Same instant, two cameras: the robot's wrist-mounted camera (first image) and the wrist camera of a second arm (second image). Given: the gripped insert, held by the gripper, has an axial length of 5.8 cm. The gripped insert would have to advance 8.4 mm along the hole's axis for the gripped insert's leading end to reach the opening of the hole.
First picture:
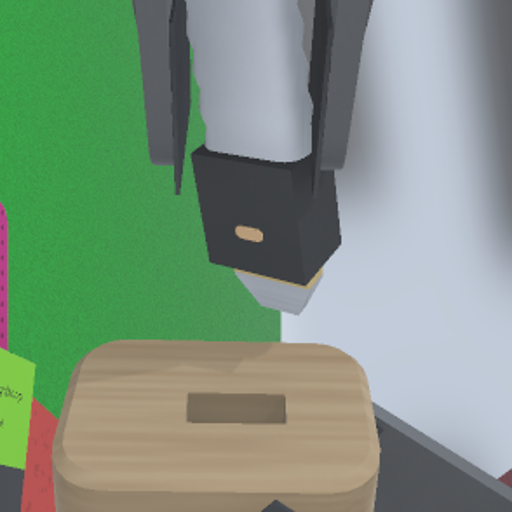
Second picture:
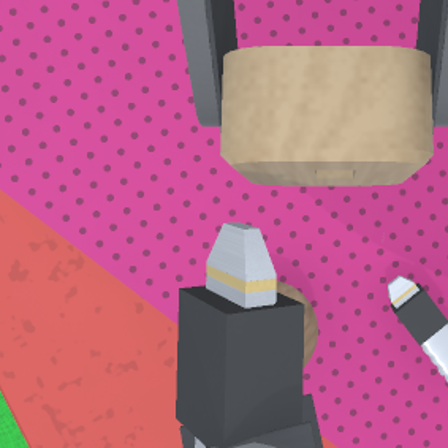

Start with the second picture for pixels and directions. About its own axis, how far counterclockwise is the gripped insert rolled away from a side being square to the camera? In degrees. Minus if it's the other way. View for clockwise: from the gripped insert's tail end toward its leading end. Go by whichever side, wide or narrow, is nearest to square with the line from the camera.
-26
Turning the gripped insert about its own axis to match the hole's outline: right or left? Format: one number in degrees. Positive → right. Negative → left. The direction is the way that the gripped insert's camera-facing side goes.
-32
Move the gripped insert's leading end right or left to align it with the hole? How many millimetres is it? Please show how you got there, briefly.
Leading end at [241, 225], hole at [335, 174]
Gap along the axis ≈ 8.4 mm
Pushed straight in, it lands at [242, 170]
Its miss has a component of 93.1 px left
Scale that way ≈ 6.33 px/mm
Offset = 93.1 / 6.33 = 14.7 mm
=> 14.7 mm right
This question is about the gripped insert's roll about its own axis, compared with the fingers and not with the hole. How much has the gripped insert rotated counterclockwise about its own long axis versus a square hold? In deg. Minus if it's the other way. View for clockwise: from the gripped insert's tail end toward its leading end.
-31
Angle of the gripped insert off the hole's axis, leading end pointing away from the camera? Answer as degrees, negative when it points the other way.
-10
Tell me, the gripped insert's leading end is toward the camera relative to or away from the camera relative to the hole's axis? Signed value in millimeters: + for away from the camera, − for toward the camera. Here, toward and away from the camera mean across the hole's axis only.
-6.7
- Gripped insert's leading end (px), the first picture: [283, 306]
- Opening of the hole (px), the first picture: [236, 408]
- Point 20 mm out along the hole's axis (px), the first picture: [240, 301]
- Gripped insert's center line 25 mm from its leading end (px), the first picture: [264, 173]
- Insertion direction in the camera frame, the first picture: [-0.05, 0.92, 0.39]
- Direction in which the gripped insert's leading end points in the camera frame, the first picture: [0.12, 0.92, 0.38]
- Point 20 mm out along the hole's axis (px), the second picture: [335, 302]
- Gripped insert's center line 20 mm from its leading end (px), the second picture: [238, 360]
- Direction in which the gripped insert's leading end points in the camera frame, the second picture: [0.02, -1.00, 0.06]
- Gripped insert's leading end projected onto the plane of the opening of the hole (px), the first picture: [280, 346]
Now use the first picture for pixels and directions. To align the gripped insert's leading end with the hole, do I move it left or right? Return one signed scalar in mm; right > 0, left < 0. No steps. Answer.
-6.6
